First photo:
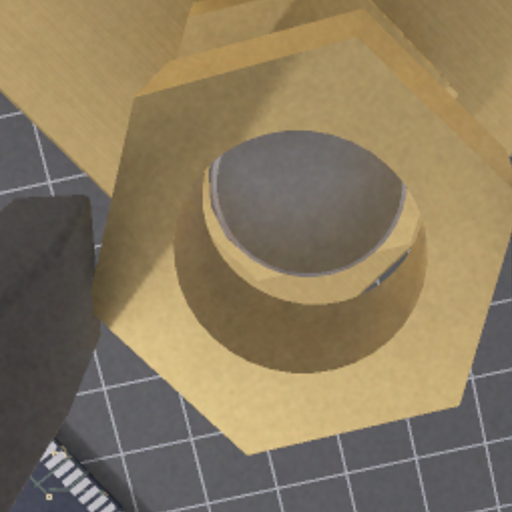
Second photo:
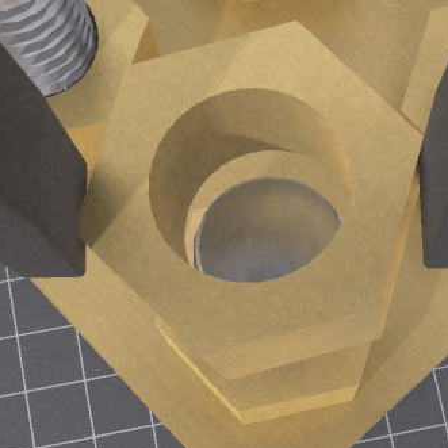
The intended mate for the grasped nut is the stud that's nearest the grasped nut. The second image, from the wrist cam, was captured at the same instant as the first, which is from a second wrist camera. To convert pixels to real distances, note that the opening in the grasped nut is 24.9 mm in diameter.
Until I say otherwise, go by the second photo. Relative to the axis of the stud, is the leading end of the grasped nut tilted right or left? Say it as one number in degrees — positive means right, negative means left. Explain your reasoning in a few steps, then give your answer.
Leading end at (270, 232)
20 mm back along its center line: (250, 184)
If it were straight, that would be at (266, 181)
The difference has a component of 17.0 px left
At about 8.17 px/mm, that's 17.0 / 8.17 = 2.1 mm
Its tail end leans asin(2.1 / 20) = 6° that way, so its leading end points right
Answer: +6
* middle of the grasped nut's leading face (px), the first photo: (312, 199)
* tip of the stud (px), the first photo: (309, 184)
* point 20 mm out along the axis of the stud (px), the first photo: (317, 230)
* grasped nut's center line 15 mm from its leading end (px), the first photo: (303, 238)
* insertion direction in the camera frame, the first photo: [-0.03, -0.21, 0.98]
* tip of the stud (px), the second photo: (271, 247)
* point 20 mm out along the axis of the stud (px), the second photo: (268, 201)
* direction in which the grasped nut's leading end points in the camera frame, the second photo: [0.02, 0.16, 0.99]
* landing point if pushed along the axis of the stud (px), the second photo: (272, 247)
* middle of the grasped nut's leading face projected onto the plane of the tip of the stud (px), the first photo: (310, 184)
